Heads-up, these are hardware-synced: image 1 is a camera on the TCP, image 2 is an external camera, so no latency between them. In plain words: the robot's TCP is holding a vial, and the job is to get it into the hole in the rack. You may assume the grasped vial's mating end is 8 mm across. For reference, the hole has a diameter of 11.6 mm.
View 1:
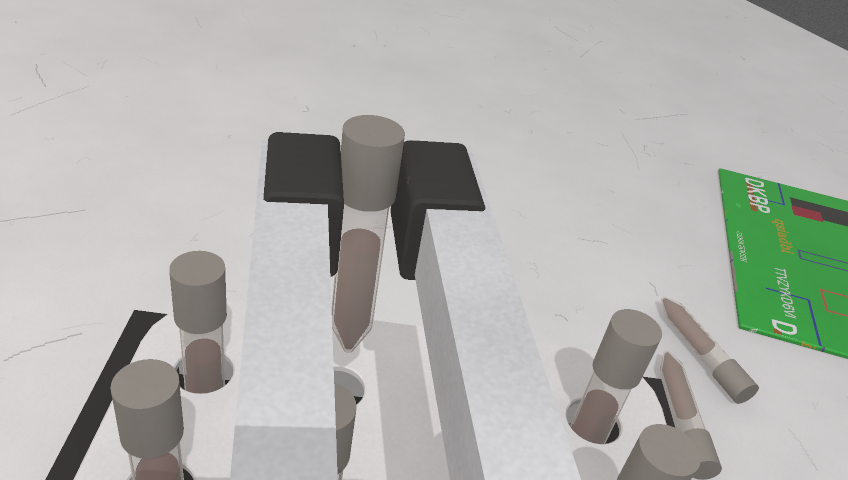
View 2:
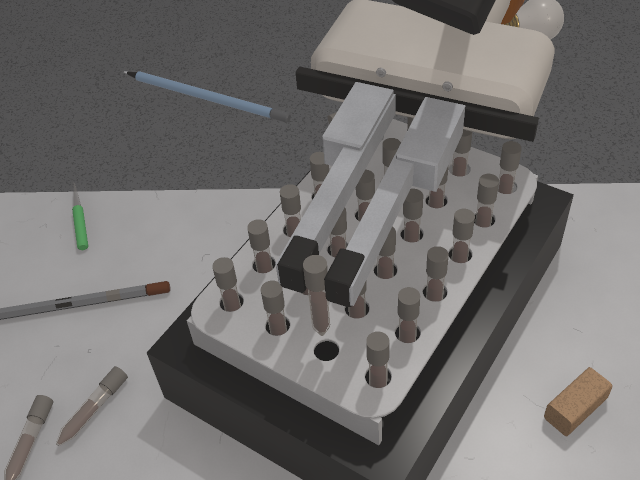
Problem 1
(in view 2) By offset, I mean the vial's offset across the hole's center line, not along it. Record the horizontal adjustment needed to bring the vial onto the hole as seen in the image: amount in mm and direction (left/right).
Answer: 1.2 mm right
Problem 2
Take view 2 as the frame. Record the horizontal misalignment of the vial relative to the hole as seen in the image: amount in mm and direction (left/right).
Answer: 1.2 mm left
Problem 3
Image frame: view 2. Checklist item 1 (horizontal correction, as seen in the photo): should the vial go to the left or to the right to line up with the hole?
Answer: Right
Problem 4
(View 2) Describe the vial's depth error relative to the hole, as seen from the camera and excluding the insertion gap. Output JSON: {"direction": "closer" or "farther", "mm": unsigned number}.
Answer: {"direction": "farther", "mm": 0.8}
